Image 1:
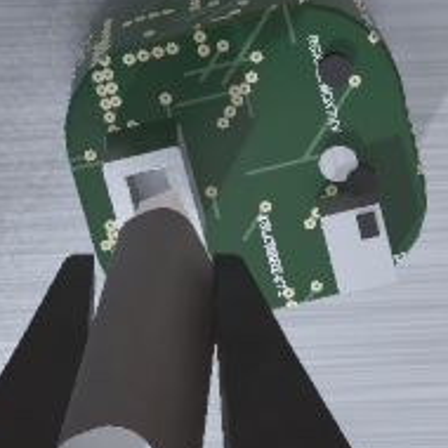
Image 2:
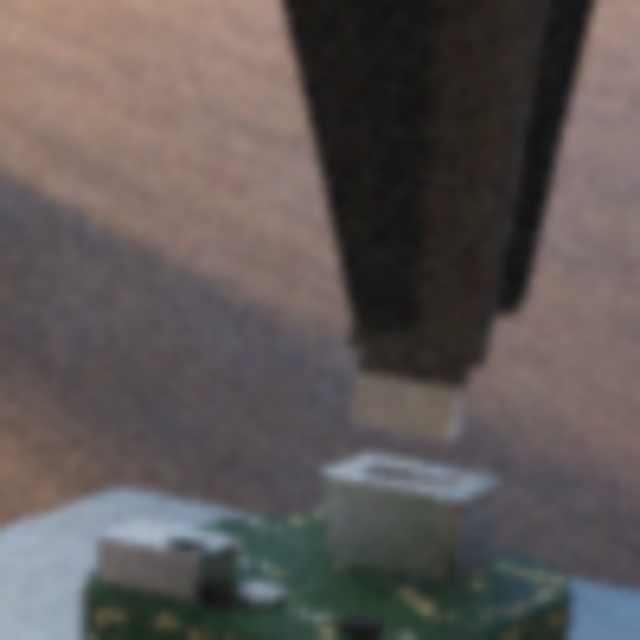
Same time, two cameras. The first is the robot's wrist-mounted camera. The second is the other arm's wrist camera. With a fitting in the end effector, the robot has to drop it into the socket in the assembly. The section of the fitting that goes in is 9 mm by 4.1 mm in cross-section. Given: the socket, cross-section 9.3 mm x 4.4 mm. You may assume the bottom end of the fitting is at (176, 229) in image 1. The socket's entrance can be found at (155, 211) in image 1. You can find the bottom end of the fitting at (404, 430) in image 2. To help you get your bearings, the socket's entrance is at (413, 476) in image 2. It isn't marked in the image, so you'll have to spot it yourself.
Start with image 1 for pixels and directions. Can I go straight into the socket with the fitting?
No. Tilt the fitting's back end 7 deg right, pivoting on its tip. Turn it 13 deg clockwise, as seen from its back end. Shift the fitting 2 mm left. Then guide it straight in.
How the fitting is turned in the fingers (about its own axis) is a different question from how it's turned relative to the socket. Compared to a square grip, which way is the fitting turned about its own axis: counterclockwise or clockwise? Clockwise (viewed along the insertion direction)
counterclockwise
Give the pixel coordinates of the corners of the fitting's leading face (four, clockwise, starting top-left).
(141, 201), (174, 188), (210, 256), (178, 269)
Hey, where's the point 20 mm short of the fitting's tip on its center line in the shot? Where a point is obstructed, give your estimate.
(151, 350)
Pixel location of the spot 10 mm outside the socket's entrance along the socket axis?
(155, 262)
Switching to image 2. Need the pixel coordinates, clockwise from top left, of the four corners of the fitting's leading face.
(352, 423), (363, 420), (456, 436), (446, 440)
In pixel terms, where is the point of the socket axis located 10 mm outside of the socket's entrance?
(422, 363)
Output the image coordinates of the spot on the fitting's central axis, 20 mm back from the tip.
(442, 195)
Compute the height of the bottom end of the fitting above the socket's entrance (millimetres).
5
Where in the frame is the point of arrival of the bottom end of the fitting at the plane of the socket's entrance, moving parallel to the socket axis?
(400, 480)
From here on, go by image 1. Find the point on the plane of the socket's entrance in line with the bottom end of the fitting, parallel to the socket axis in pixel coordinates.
(175, 207)
